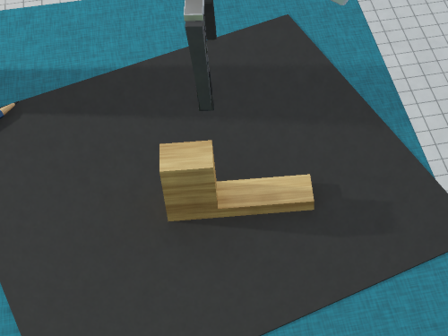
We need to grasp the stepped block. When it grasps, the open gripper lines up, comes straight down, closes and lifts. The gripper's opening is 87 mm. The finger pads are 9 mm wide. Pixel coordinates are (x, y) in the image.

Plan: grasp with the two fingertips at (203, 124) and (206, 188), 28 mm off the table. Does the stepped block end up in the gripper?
No.
